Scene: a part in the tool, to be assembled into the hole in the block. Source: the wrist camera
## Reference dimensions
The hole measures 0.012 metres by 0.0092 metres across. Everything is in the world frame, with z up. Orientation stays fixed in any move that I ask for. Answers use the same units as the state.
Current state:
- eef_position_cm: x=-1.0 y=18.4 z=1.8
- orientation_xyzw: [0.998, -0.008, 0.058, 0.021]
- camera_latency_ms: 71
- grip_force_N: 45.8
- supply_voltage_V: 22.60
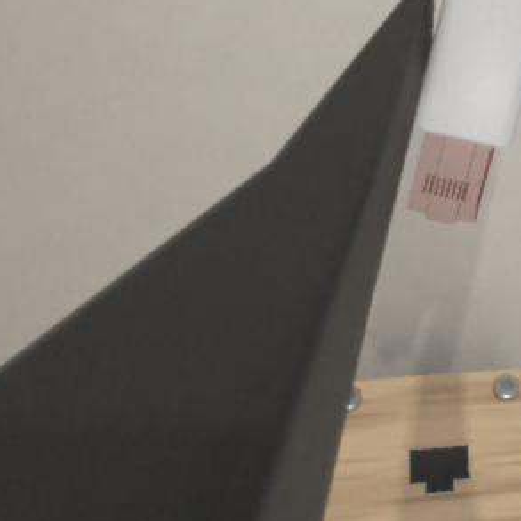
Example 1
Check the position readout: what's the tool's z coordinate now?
1.8
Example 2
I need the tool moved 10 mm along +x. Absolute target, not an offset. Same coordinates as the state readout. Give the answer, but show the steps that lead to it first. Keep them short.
Now at x=-1.0 y=18.4 z=1.8
Move by x=1.0 y=0.0 z=0.0
x: -1.0 + 1.0 = 0.0
y: 18.4 + 0.0 = 18.4
z: 1.8 + 0.0 = 1.8
Answer: x=0.0 y=18.4 z=1.8
